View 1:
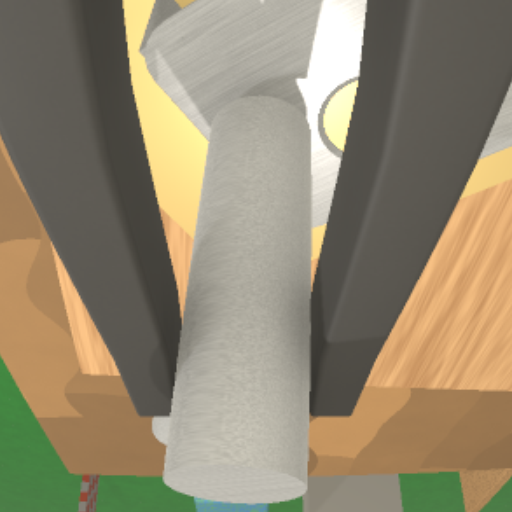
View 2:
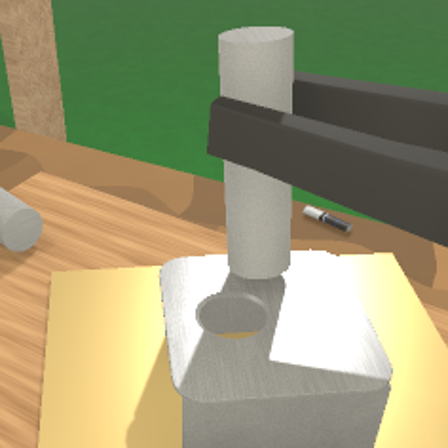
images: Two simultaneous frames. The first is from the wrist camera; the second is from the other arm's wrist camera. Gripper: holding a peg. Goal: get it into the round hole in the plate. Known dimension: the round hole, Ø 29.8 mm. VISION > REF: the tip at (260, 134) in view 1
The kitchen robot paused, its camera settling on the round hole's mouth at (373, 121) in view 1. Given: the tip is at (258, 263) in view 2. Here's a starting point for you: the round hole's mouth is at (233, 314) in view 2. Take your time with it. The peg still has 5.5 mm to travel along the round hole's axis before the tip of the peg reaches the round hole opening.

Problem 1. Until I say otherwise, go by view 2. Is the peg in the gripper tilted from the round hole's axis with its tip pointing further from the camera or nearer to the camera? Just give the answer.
Nearer

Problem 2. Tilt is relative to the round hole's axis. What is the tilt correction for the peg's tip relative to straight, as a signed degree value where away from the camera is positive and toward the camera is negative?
+6°

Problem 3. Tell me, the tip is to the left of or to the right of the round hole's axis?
Right

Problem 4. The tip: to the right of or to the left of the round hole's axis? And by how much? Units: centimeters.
1.0 cm right

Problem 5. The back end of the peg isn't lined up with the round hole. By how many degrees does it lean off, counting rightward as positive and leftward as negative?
-5°

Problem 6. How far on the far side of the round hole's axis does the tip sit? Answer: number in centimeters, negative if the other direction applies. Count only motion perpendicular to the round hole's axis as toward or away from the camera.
3.2

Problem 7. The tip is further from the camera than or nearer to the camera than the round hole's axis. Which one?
Further
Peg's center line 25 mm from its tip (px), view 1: (256, 196)
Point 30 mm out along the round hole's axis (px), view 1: (390, 183)
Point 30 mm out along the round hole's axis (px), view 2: (237, 259)
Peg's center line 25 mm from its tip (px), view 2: (258, 215)
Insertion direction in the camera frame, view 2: [0.00, 0.76, 0.65]
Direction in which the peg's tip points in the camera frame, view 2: [0.08, 0.83, 0.55]
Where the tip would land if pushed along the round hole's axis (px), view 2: (258, 272)
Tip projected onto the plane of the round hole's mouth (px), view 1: (260, 124)

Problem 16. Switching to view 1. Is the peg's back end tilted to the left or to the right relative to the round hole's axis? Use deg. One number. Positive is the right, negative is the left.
-5

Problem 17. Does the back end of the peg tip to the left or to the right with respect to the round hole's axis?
Left
